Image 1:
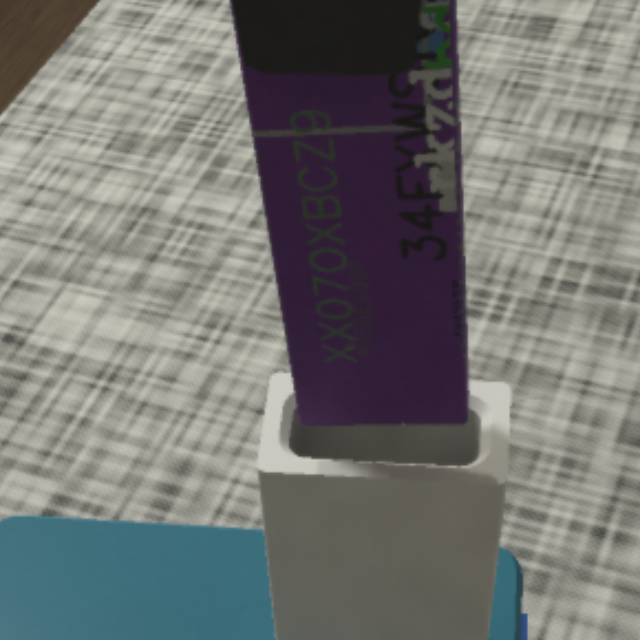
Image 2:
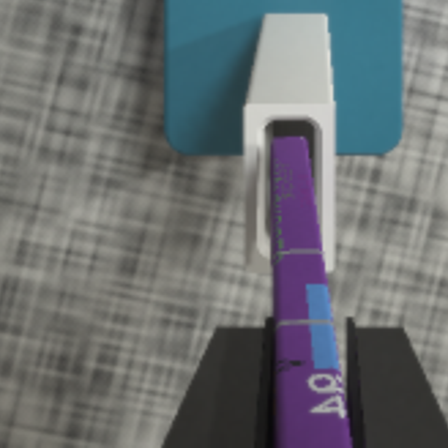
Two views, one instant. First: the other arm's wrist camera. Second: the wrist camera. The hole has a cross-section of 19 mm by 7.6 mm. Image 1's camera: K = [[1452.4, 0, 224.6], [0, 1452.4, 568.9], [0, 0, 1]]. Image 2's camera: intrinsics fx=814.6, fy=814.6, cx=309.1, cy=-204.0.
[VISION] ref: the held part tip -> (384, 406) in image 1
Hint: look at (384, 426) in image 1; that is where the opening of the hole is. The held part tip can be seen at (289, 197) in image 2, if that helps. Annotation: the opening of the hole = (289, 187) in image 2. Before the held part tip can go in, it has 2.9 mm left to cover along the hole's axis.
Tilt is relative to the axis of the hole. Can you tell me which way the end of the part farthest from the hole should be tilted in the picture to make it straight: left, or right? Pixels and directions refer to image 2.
Left
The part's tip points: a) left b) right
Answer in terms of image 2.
a
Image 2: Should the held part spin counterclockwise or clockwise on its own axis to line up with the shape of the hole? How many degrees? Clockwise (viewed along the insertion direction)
0 degrees
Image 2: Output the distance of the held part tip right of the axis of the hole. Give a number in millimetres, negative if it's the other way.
0
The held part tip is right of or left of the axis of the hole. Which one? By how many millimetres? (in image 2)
0 mm
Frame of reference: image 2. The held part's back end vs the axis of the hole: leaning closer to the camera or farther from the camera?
closer
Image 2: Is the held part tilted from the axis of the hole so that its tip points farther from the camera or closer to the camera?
farther
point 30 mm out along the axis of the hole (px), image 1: (387, 192)
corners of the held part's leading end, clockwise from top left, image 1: (303, 388), (469, 387), (467, 425), (298, 425)
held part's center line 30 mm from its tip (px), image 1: (358, 151)
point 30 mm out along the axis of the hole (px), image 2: (282, 321)
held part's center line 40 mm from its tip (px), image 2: (301, 375)
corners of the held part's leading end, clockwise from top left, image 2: (271, 137), (306, 136), (307, 257), (270, 258)
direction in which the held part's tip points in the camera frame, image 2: [-0.05, 0.08, 1.00]
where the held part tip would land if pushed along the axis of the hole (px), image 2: (289, 187)
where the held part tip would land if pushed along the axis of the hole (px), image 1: (383, 426)
